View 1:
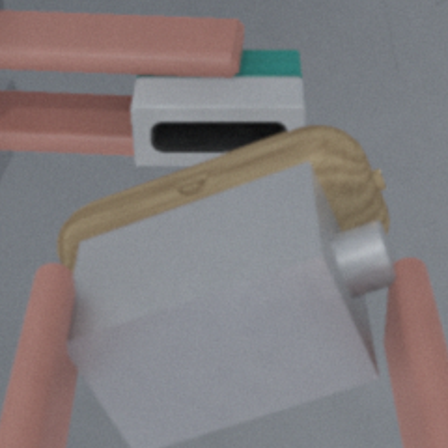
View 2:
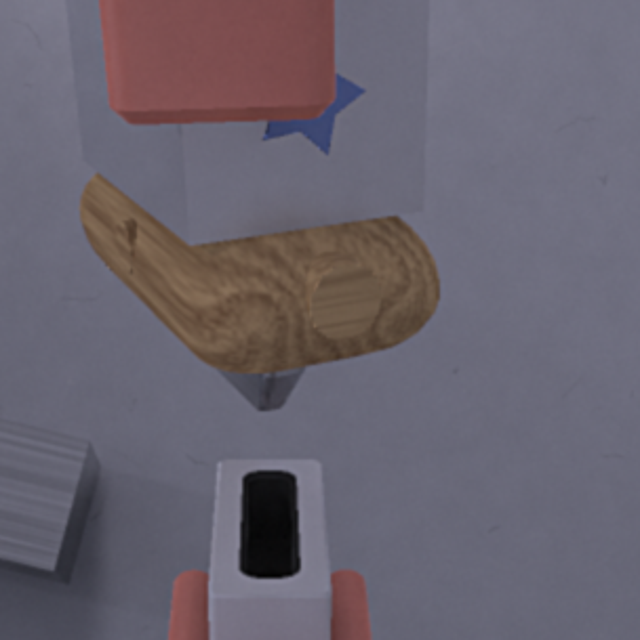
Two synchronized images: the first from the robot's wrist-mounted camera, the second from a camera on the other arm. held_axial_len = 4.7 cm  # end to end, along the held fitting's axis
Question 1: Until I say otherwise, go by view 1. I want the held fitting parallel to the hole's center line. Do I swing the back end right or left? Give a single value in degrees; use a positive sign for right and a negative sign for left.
-1
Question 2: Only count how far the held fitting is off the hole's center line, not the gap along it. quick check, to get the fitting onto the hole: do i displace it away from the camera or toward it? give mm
away from the camera, 2.5 mm
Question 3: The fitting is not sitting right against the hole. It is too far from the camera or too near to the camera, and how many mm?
Too near to the camera, by 2.5 mm.
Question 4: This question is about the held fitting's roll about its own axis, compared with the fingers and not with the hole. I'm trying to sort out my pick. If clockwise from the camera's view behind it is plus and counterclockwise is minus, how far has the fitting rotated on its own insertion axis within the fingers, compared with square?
-22°
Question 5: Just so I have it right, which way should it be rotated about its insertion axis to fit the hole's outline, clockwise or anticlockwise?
Clockwise
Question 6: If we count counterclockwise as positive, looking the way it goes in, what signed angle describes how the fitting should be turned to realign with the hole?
-22°
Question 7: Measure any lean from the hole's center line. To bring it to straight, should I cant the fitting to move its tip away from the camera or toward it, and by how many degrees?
Tip toward the camera, 2°
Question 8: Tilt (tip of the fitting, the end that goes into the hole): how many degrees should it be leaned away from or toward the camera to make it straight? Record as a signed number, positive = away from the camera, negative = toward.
-2°
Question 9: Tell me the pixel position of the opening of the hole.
(219, 137)
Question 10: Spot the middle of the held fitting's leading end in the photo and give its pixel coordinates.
(223, 179)
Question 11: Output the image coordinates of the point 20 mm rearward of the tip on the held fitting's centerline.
(223, 245)
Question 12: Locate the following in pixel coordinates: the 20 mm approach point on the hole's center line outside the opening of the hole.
(217, 197)
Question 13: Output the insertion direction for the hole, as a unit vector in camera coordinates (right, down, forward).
[-0.03, -0.56, 0.83]
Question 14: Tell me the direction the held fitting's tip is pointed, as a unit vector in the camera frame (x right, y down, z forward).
[-0.04, -0.53, 0.85]
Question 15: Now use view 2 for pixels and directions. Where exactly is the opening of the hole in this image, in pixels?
(269, 520)
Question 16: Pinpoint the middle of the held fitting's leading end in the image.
(248, 386)
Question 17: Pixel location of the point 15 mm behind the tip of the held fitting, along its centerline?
(242, 262)
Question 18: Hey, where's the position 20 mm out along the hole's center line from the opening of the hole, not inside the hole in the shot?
(269, 372)
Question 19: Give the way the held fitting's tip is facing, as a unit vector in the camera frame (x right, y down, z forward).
[0.03, 0.87, 0.49]
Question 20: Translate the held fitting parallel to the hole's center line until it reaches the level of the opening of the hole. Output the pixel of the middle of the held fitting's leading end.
(250, 515)
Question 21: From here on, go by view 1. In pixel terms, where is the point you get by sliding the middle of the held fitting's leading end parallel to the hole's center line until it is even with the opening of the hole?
(224, 126)
